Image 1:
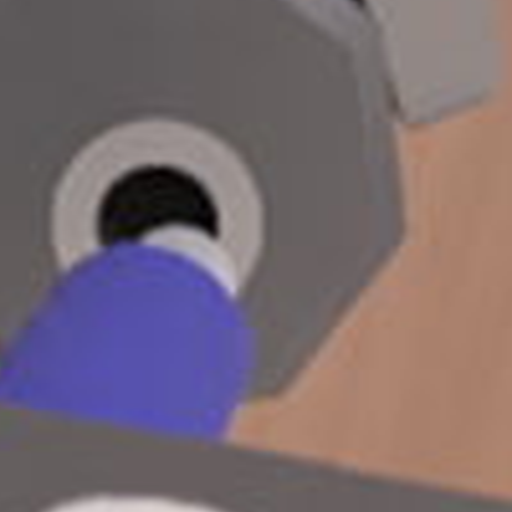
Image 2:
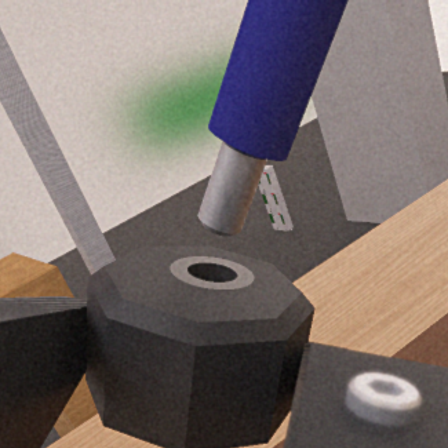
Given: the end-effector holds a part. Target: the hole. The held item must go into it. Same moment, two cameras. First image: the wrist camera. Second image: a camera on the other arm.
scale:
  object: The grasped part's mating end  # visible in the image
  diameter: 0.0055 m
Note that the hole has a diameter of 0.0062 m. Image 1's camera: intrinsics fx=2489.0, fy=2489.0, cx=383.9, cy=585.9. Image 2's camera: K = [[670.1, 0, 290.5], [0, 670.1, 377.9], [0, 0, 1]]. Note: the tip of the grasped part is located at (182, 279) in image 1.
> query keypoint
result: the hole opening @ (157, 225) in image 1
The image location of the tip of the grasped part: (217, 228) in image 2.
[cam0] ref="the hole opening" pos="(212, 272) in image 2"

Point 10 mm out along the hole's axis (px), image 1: (165, 268)
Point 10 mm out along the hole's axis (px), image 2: (221, 192)
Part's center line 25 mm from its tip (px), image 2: (294, 11)
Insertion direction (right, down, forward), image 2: [-0.16, 0.85, 0.49]
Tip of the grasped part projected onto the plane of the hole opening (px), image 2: (213, 267)
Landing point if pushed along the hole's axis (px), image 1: (177, 257)
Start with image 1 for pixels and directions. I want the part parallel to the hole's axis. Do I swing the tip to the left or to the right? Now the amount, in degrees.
Left, 12 degrees
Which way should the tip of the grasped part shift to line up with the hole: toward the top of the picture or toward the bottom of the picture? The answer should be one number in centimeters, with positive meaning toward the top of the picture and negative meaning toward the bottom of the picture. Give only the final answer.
0.17
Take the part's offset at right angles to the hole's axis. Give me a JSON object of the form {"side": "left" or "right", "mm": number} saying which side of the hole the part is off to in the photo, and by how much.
{"side": "right", "mm": 0.9}
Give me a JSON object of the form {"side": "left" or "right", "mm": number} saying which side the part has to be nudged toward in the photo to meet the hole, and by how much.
{"side": "left", "mm": 0.9}
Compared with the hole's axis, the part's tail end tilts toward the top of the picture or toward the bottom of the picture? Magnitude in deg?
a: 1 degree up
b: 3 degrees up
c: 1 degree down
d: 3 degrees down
d
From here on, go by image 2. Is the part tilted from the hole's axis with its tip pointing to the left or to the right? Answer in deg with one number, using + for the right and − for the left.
-12
